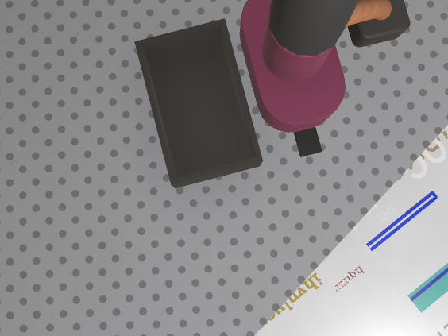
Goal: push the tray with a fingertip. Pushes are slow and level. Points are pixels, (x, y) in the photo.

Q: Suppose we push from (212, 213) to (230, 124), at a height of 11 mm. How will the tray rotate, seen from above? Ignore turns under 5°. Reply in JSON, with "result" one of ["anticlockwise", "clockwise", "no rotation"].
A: {"result": "anticlockwise"}
